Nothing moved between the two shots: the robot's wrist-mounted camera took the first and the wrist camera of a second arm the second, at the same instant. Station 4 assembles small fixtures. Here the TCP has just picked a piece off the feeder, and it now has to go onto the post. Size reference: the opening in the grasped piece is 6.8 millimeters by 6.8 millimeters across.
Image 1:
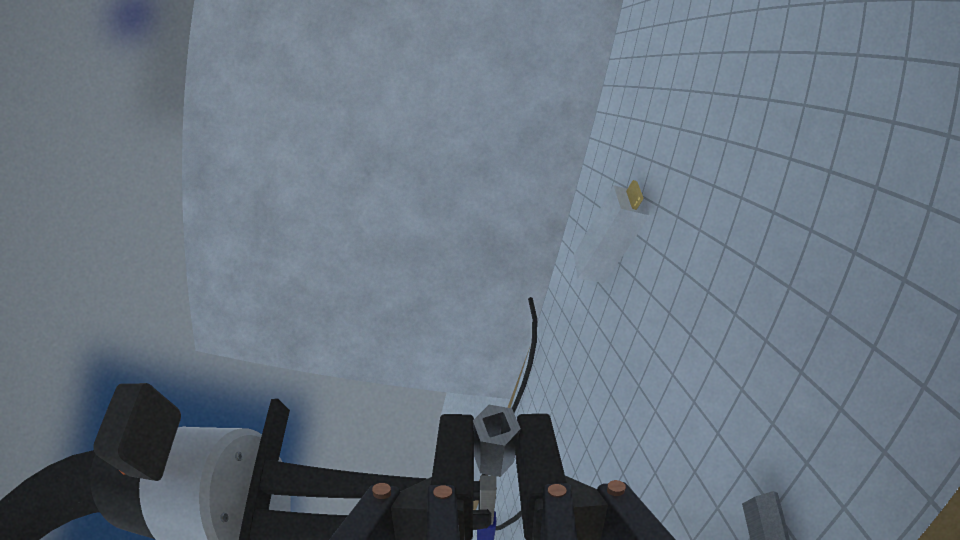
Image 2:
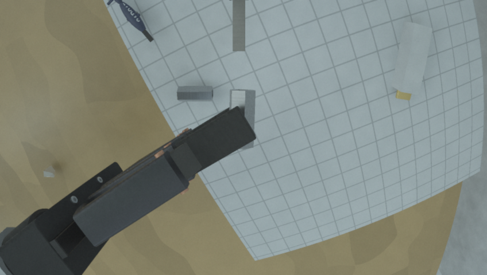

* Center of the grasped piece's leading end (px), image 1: (493, 459)
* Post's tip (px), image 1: (488, 482)
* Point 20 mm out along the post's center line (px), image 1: (489, 464)
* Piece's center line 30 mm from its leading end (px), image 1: (496, 425)
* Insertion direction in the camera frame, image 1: [0.00, 0.70, 0.71]
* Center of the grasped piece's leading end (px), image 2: (242, 89)
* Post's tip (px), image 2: (238, 50)
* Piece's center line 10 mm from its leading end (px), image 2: (242, 108)
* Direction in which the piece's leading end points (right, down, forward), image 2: [0.03, -0.98, -0.21]
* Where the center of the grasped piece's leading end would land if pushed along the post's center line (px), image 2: (242, 51)
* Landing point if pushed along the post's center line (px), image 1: (492, 478)

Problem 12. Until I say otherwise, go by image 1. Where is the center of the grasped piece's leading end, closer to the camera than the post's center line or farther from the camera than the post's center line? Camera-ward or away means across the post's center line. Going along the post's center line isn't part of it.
Farther

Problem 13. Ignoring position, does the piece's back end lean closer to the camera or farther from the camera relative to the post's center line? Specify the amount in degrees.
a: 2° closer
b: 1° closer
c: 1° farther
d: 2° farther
a

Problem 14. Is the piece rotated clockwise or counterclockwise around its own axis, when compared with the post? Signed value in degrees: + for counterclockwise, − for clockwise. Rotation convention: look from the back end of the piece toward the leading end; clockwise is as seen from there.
19

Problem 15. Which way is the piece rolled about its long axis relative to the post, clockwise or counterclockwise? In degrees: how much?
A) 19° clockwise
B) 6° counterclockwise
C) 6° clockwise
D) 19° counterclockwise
D

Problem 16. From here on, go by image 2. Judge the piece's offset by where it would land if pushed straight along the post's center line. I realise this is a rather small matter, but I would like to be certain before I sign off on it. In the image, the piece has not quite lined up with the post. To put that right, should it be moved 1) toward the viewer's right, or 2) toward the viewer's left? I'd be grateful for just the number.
2

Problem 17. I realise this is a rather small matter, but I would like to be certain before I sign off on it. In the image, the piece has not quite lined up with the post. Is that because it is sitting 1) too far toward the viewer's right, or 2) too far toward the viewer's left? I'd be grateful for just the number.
1
